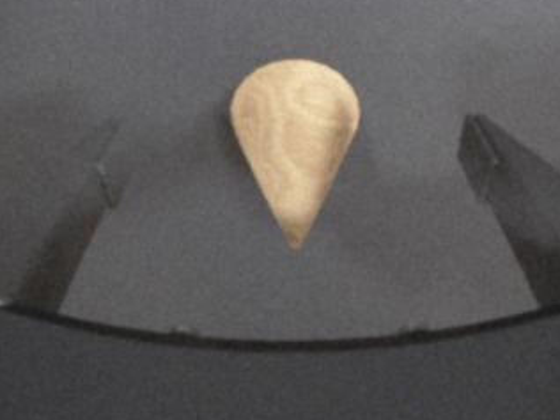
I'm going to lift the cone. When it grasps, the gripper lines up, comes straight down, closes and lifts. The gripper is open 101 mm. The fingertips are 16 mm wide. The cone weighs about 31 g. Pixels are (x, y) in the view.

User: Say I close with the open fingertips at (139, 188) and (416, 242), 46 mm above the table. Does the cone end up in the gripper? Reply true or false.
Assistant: false
